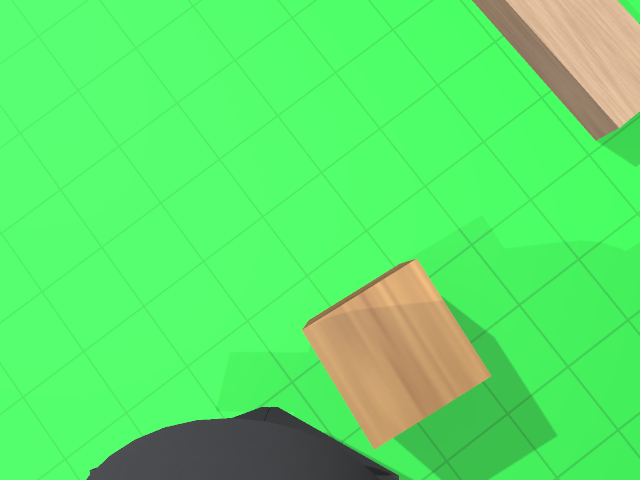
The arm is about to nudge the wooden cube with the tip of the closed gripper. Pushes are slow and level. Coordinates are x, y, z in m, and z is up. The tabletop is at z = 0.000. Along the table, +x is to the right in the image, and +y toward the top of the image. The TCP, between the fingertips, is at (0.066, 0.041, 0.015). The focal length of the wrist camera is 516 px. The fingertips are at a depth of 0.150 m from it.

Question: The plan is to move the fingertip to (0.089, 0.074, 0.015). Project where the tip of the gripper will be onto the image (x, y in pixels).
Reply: (351, 307)

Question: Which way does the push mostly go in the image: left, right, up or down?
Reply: up

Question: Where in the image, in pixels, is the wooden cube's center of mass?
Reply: (388, 344)

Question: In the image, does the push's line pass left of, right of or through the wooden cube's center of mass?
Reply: Left of it

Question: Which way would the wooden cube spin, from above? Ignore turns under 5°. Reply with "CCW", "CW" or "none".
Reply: CW
